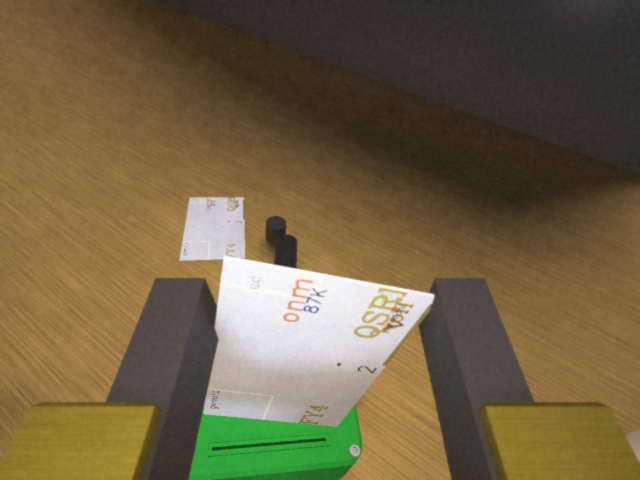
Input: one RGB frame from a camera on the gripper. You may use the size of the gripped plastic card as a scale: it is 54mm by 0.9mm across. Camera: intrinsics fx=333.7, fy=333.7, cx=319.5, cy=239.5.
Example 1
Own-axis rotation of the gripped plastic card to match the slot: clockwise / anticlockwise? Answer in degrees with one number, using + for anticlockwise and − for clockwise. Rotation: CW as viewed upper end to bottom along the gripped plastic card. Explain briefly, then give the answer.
Across its bottom, its midline runs from (207, 413) to (333, 425)
Matched to the slot, that would run from (205, 420) to (333, 418)
So it's rolled about 6° clockwise
So: 6

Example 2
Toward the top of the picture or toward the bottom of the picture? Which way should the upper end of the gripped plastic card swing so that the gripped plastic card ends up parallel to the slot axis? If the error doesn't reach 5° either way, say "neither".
neither

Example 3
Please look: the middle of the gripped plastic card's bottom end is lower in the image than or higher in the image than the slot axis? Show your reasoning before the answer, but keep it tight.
Bottom at (272, 419), slot at (270, 443)
Gap along the axis ≈ 38.8 mm
Pushed straight in, it lands at (269, 446)
Its miss has a component of 2.9 px toward the bottom of the picture
Scale that way ≈ 2.37 px/mm
Offset = 2.9 / 2.37 = 1.2 mm
So: lower
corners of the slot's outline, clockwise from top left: (214, 447), (323, 437), (323, 440), (214, 450)
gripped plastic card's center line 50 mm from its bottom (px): (302, 355)
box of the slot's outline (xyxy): [214, 437, 323, 450]
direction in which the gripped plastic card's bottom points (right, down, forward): [-0.27, 0.73, 0.63]
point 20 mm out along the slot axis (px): (272, 430)
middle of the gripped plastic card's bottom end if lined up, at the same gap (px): (273, 416)
